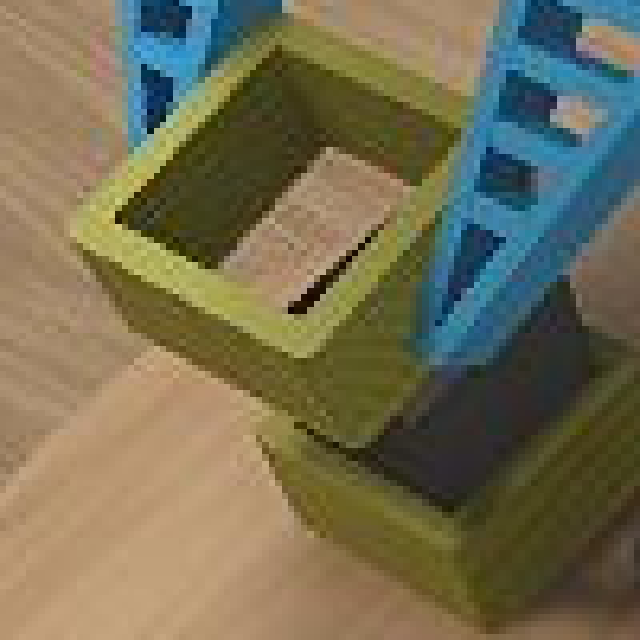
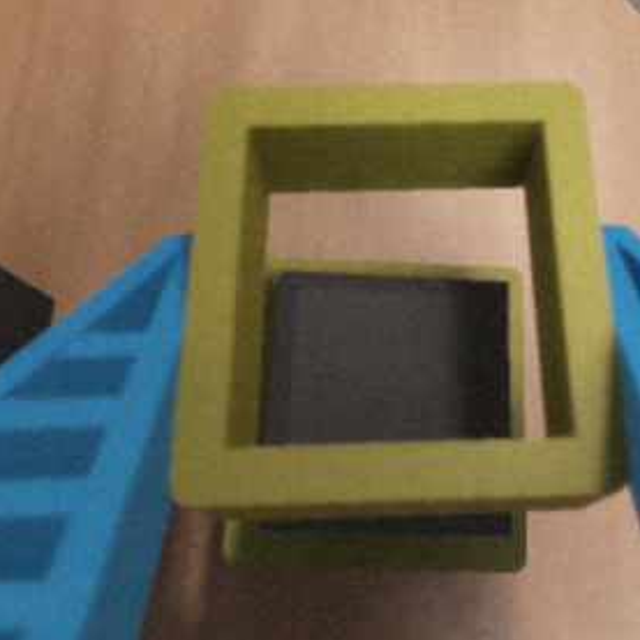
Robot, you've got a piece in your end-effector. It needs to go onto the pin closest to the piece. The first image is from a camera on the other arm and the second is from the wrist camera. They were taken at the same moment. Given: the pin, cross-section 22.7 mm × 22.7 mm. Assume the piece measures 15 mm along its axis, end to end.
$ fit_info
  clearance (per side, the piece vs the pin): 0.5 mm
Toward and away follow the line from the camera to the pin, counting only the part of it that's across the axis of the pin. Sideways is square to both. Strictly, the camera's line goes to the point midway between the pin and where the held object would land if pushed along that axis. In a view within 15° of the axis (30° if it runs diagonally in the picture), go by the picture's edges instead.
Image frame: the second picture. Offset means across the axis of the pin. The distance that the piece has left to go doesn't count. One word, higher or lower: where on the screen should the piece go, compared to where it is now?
lower
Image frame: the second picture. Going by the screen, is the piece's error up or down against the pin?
The error is up on the screen.
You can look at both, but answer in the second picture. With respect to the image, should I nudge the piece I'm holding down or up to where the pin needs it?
down
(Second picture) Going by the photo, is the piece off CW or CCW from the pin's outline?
It's off 3° CCW.
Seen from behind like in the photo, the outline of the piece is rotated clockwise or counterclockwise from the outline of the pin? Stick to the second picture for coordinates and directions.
counterclockwise
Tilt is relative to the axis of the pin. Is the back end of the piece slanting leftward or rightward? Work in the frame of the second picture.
It slants leftward.
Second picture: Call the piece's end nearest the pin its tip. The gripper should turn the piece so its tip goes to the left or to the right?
So the tip goes to the left.
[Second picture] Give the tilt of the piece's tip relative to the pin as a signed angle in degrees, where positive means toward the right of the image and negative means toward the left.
+4°
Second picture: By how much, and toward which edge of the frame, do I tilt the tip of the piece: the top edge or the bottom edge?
6° toward the top edge
